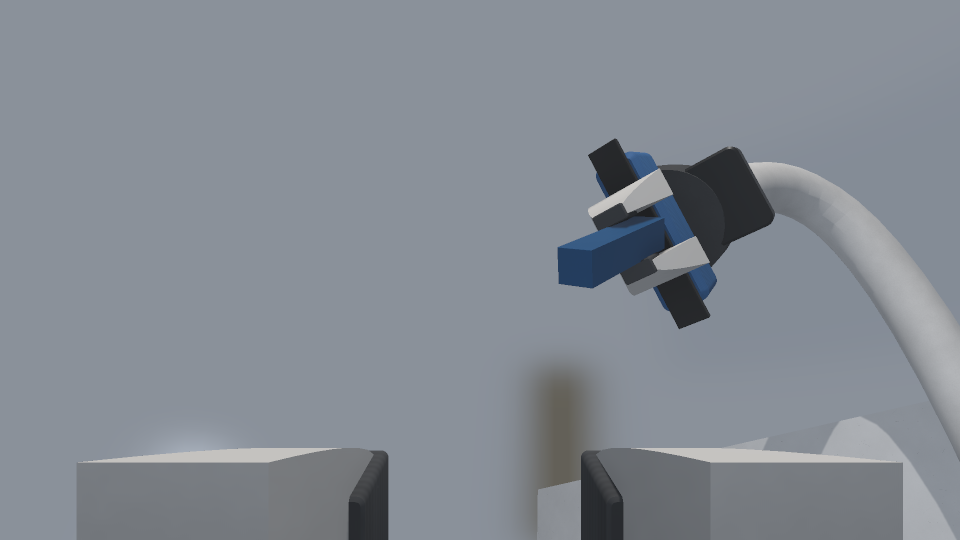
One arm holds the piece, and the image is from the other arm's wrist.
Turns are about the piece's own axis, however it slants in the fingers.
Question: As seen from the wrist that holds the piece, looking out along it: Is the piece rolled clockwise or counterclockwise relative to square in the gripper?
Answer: Counterclockwise

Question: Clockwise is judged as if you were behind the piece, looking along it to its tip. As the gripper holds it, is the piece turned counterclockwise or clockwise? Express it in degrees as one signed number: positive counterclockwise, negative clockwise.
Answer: +29

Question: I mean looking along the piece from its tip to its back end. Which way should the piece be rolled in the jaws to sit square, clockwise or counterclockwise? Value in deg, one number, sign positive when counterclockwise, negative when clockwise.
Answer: +29

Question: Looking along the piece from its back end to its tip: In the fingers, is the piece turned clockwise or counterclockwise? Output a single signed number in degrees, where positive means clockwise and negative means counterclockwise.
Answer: -29

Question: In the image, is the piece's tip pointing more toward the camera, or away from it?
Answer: Toward
